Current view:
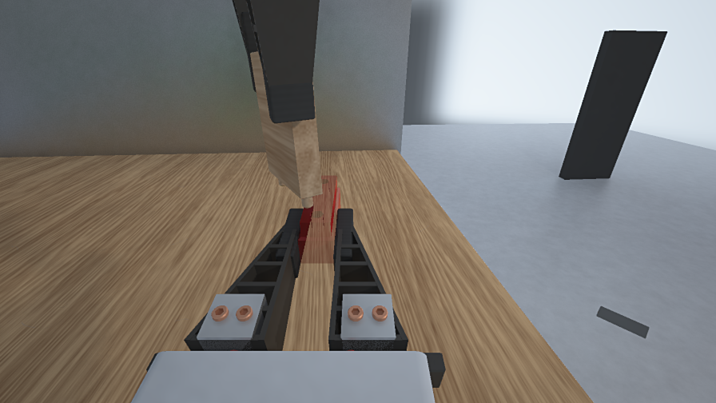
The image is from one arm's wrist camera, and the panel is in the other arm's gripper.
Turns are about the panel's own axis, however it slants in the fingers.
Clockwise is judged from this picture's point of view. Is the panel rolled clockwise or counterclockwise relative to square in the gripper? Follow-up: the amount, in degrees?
counterclockwise, 9 deg

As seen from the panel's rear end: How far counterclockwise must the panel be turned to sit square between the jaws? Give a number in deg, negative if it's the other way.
-9

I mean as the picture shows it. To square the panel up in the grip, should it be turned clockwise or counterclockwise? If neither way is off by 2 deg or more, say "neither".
clockwise

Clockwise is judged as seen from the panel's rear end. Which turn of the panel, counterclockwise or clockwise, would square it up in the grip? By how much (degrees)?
clockwise, 9 deg
